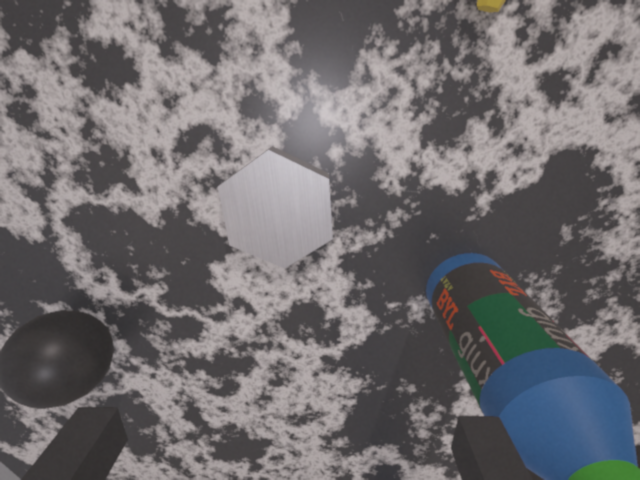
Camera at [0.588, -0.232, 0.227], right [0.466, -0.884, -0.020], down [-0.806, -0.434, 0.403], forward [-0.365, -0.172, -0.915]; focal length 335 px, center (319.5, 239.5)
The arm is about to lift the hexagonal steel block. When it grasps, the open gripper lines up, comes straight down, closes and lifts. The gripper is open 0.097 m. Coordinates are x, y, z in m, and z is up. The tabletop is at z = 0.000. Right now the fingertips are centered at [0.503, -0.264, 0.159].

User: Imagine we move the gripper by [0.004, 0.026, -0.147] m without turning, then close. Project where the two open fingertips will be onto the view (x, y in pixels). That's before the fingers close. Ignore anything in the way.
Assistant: [207, 211] and [350, 213]

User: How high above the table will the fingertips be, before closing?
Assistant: 0.011 m

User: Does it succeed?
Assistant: Yes.
